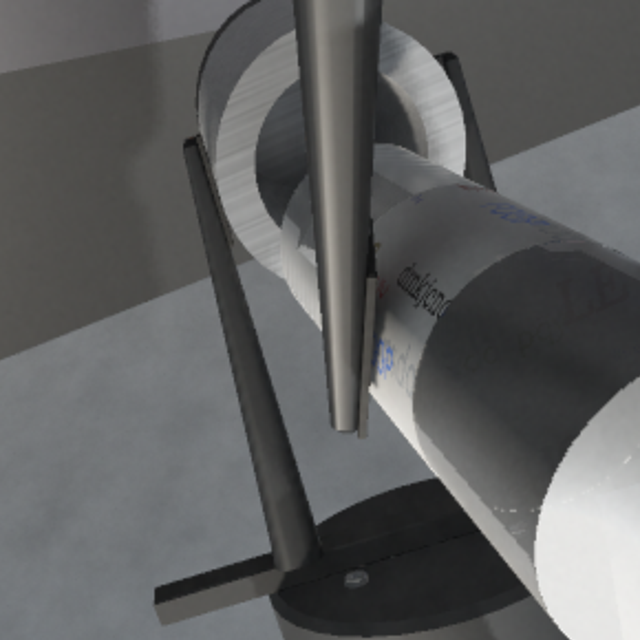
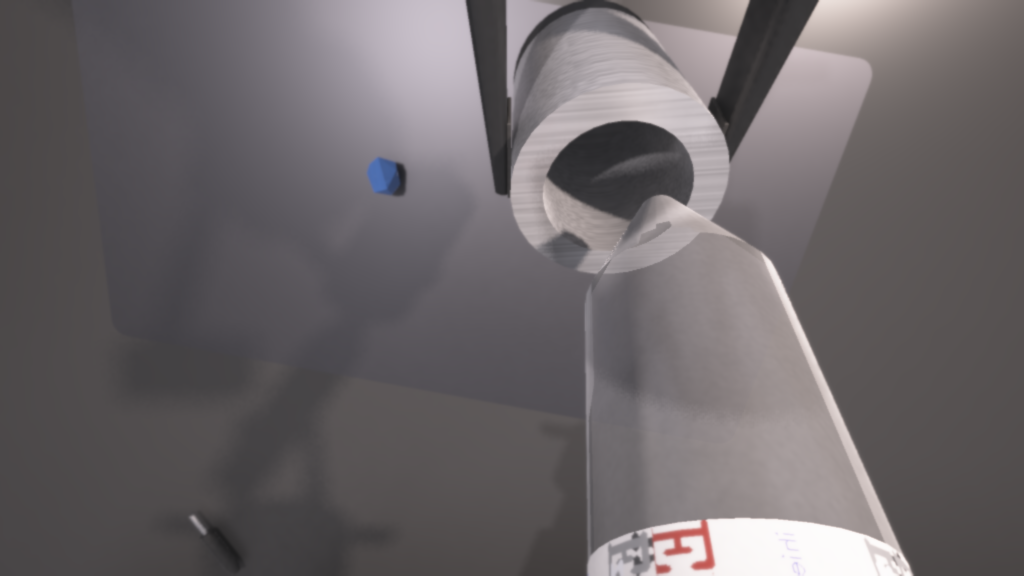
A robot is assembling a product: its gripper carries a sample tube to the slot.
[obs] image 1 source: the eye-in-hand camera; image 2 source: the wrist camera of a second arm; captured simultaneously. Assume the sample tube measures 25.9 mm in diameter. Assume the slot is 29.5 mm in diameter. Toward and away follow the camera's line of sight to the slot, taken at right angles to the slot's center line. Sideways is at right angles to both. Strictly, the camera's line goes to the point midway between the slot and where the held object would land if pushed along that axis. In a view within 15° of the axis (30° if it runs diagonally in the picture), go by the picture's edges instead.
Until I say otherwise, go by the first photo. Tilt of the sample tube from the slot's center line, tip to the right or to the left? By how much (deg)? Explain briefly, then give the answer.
Tip at [330, 210]
50 mm back along its center line: [427, 289]
If it were straight, that would be at [394, 310]
The difference has a component of 31.5 px to the right
At about 8.05 px/mm, that's 31.5 / 8.05 = 3.9 mm
Its rear end leans asin(3.9 / 50) = 4° that way, so its tip points to the left
=> 4° left
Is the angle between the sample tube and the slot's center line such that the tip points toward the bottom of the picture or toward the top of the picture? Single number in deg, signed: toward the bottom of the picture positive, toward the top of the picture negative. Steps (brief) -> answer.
Tip at [330, 210]
50 mm back along its center line: [427, 289]
If it were straight, that would be at [394, 310]
The difference has a component of 19.8 px toward the top of the picture
At about 8.23 px/mm, that's 19.8 / 8.23 = 2.4 mm
Its rear end leans asin(2.4 / 50) = 3° that way, so its tip points toward the bottom of the picture
=> 3
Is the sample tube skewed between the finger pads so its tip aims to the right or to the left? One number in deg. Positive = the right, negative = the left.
-12
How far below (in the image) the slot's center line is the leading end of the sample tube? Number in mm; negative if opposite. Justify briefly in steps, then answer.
Tip at [330, 210], slot at [342, 163]
Gap along the axis ≈ 11.8 mm
Pushed straight in, it lands at [319, 193]
Its miss has a component of 29.8 px toward the bottom of the picture
Scale that way ≈ 6.33 px/mm
Offset = 29.8 / 6.33 = 4.7 mm
=> 4.7
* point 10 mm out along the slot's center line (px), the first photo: [352, 176]
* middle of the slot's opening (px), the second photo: [617, 192]
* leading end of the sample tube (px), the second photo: [658, 210]
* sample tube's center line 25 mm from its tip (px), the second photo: [680, 315]
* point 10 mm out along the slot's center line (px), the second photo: [625, 221]
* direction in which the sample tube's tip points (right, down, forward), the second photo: [0.10, -0.69, 0.72]
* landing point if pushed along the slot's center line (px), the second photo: [645, 176]
